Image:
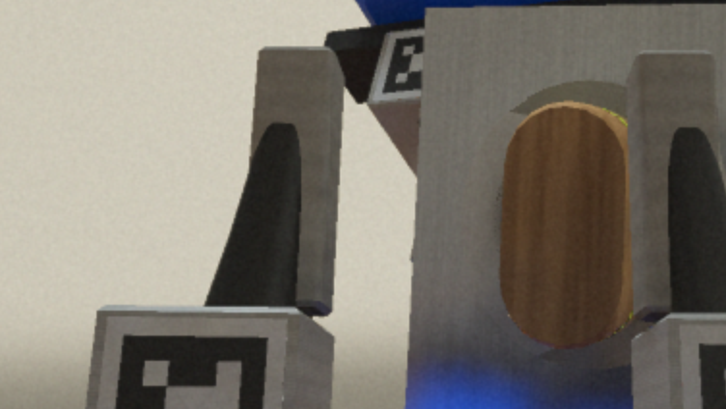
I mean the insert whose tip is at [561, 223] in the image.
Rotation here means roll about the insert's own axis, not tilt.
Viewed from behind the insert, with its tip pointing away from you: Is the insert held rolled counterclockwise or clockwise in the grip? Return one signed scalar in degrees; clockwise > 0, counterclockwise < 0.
-6.4
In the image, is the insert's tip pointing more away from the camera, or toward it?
toward
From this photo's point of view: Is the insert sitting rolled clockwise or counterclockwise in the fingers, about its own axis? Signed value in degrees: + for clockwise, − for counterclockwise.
6.4
